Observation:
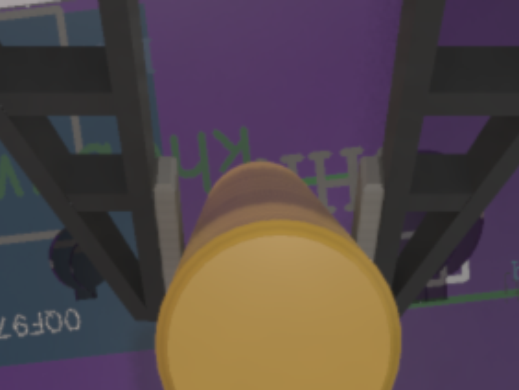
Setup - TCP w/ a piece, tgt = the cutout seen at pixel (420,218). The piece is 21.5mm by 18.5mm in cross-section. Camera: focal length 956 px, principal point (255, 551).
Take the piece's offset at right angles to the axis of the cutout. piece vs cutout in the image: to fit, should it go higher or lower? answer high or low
high
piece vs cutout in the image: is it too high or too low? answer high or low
low
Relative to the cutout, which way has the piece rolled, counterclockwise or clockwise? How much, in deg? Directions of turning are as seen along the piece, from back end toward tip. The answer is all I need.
Clockwise, 6°
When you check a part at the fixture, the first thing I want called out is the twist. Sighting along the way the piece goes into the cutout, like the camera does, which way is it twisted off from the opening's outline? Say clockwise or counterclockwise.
clockwise
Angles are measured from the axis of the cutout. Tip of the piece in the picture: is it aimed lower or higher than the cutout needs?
higher
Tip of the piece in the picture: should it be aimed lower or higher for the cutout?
lower
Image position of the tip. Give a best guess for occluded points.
(260, 223)
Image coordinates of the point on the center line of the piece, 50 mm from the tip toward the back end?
(267, 271)
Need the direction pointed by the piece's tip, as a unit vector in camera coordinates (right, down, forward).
[-0.01, -0.42, 0.91]
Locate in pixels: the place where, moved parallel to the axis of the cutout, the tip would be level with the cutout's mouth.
(260, 226)
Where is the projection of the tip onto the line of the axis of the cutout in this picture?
(425, 214)
